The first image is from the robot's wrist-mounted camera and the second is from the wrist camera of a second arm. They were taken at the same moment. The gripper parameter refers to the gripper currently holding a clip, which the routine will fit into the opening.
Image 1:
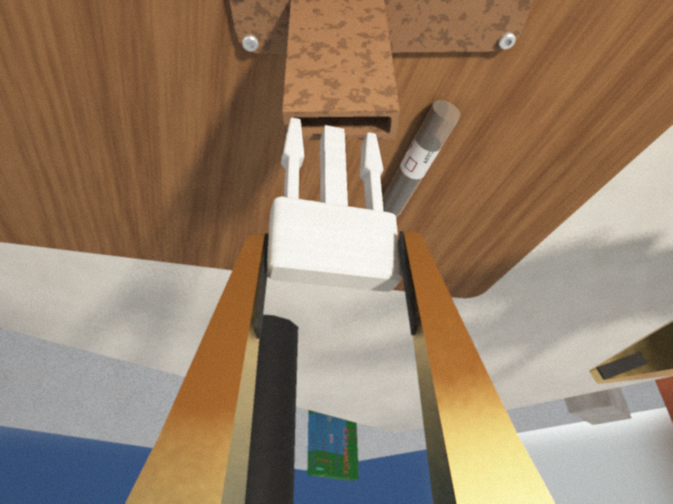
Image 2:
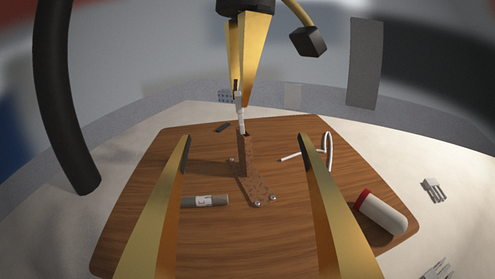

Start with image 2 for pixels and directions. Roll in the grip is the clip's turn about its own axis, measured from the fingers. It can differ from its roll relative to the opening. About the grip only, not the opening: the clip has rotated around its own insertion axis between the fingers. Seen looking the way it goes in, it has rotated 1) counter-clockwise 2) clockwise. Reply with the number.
2
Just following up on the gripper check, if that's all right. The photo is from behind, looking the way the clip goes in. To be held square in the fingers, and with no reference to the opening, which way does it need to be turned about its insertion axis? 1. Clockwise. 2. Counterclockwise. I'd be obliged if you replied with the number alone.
2
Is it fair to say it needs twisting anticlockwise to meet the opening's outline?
Yes
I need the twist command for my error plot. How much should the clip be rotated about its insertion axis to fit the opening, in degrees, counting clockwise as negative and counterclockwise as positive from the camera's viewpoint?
16°
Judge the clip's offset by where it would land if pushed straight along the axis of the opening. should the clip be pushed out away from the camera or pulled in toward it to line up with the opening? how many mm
pulled in toward the camera, 2.4 mm
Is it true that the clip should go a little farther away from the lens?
No
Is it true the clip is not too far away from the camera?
No
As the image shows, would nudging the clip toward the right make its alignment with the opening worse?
No
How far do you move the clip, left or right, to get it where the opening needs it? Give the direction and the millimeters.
1.9 mm right
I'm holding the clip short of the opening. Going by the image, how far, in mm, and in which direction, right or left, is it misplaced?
1.9 mm, left
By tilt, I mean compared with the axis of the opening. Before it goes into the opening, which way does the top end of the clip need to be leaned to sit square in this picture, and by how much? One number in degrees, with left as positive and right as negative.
-2°
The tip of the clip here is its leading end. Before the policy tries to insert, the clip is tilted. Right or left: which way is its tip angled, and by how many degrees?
Right, 2 degrees
